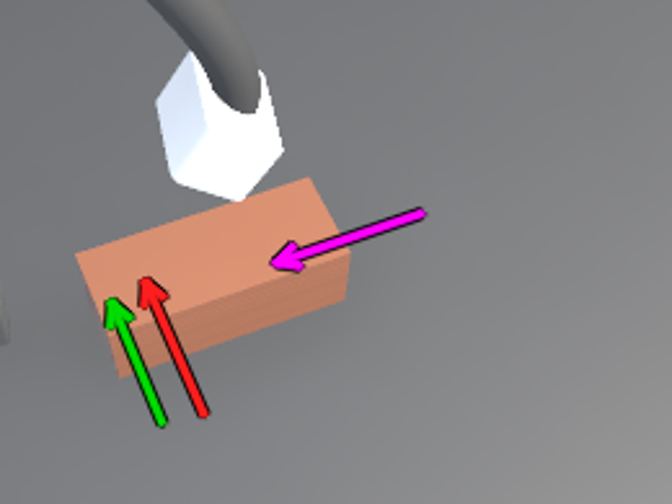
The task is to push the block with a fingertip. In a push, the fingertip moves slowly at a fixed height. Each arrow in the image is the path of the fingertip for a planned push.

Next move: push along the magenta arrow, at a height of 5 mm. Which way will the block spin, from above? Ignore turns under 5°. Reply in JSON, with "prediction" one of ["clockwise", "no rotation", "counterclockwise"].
{"prediction": "no rotation"}
